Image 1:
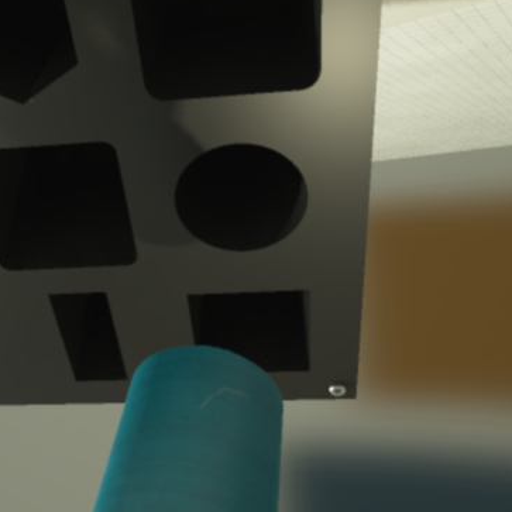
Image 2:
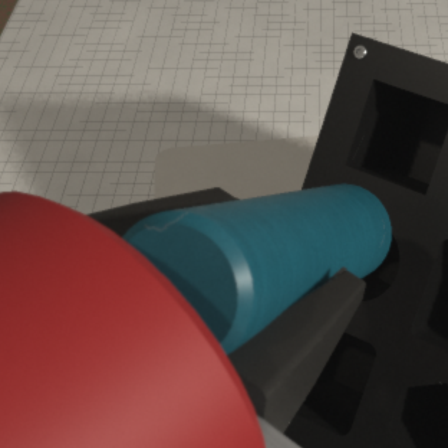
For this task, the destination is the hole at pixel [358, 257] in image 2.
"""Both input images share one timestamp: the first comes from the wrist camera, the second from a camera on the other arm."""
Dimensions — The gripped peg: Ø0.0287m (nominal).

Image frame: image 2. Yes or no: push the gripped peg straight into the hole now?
No. Tilt the gripped peg's rear end 4 deg toward the top of the picture and 5 deg away from the viewer, pivoting on its tip. Move the gripped peg 9 mm toward the bottom of the picture and 14 mm away from the viewer. Then guide it straight in.
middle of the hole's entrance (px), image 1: (240, 200)
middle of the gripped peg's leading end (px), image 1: (207, 390)
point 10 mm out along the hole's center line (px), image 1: (241, 227)
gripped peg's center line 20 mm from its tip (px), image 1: (190, 490)
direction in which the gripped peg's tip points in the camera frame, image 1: [0.18, -0.54, 0.82]
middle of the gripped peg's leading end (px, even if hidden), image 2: (346, 231)
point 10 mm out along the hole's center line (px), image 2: (347, 259)
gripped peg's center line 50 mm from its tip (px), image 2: (287, 252)
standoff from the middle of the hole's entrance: 41 mm
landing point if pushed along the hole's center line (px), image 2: (391, 227)
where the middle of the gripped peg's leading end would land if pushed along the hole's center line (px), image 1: (212, 250)
